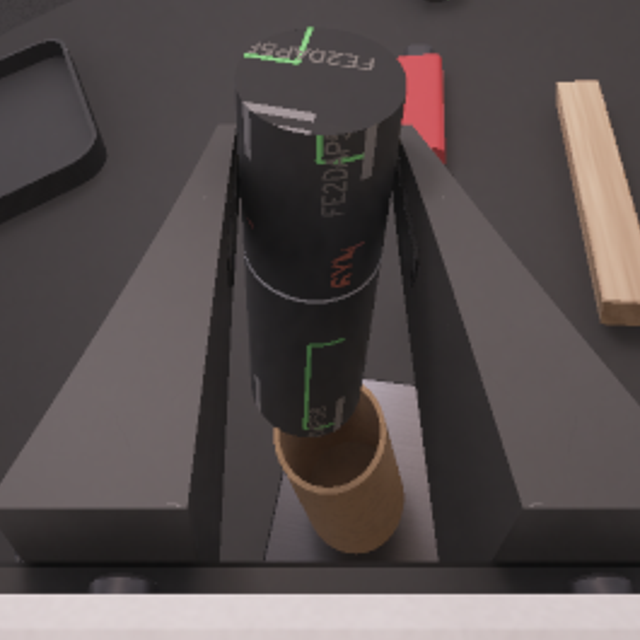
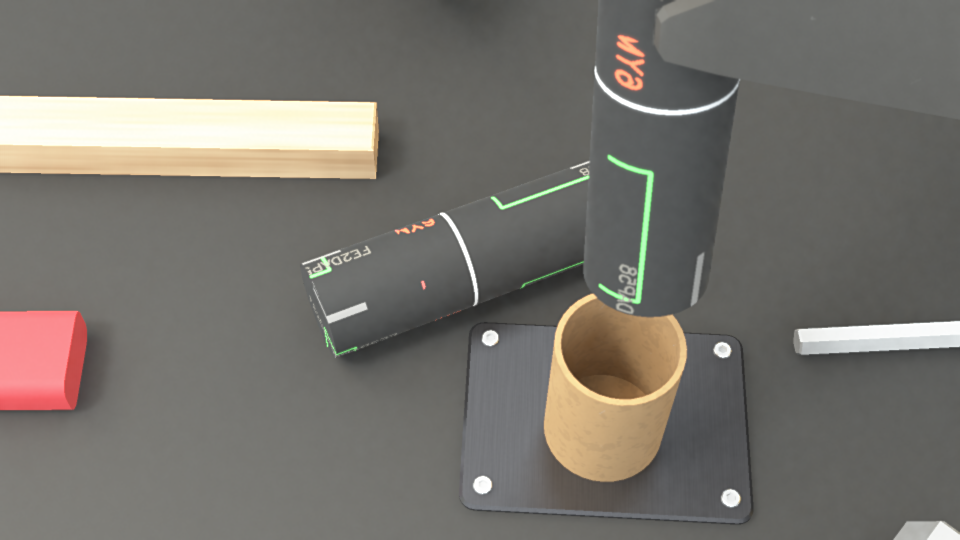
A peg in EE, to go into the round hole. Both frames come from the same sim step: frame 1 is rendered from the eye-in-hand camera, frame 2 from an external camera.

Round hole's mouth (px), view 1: (329, 429)
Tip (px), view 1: (306, 378)
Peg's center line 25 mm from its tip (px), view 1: (309, 315)
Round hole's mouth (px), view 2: (620, 345)
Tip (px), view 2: (646, 271)
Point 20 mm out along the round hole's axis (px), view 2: (631, 297)
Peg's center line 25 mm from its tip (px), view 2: (656, 174)
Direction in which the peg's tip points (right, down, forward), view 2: [0.01, 0.71, 0.70]
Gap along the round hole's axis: 29.2 mm
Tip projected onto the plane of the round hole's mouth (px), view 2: (629, 344)
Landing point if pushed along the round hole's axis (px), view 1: (329, 438)
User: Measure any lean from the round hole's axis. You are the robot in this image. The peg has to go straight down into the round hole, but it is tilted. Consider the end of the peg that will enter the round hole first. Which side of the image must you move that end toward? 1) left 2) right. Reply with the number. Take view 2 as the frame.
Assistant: 1
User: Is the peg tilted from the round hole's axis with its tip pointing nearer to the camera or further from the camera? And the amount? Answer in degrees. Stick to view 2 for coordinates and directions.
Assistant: Nearer, 12.0 degrees
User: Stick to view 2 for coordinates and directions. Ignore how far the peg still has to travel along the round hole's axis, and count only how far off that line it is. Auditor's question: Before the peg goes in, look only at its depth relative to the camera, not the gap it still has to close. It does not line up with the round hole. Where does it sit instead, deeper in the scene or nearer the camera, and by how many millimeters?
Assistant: Deeper in the scene, 0.8 mm
